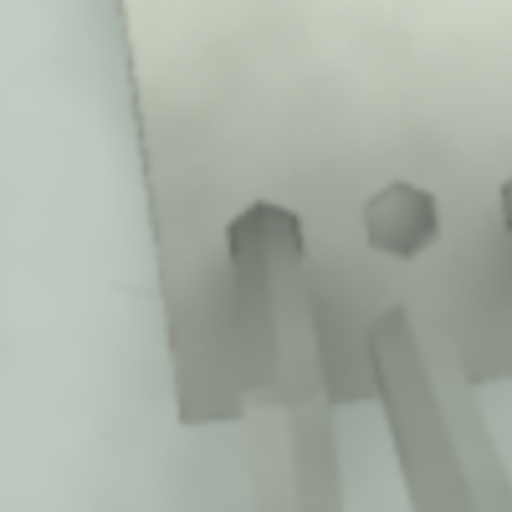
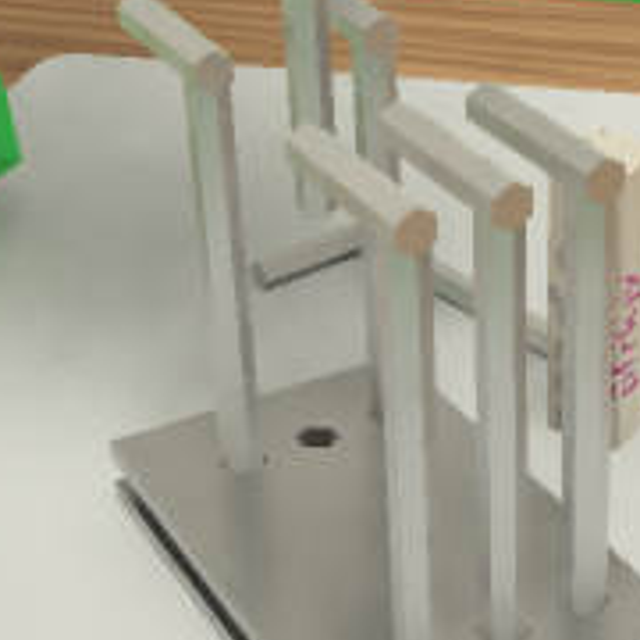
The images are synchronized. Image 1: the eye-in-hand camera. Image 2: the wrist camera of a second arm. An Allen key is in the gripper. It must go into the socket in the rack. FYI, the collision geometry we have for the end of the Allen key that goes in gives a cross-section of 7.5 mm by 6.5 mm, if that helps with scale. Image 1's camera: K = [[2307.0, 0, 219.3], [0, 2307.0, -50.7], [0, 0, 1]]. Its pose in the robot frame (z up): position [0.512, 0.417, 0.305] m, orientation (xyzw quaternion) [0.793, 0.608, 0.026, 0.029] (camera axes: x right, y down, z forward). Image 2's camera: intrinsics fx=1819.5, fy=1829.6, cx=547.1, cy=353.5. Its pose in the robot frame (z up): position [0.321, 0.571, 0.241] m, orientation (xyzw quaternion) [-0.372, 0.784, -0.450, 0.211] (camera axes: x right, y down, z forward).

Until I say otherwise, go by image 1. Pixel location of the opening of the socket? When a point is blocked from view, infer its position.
(402, 221)

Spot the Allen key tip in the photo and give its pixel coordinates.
(406, 341)

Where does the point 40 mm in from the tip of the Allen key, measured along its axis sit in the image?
(454, 479)

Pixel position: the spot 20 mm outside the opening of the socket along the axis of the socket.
(419, 260)

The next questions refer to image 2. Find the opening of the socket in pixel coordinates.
(318, 435)

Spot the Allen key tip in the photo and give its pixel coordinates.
(318, 208)

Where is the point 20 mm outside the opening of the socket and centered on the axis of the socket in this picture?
(311, 341)

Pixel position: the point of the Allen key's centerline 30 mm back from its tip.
(307, 43)

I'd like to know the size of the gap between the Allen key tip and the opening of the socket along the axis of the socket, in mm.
44 mm

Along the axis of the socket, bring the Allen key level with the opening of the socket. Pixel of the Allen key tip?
(332, 426)

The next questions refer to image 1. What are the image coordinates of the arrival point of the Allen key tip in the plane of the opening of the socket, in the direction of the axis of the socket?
(370, 239)

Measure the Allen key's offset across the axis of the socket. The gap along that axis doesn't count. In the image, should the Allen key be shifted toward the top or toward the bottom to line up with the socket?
Toward the top

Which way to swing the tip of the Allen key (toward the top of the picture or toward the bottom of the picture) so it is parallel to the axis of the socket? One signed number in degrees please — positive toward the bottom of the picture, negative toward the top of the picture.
0

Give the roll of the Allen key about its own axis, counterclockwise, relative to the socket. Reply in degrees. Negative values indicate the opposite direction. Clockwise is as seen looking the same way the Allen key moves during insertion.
0

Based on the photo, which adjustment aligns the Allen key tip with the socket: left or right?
Right

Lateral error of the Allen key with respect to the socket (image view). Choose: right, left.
Left

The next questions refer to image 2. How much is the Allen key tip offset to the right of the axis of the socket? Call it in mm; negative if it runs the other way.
3
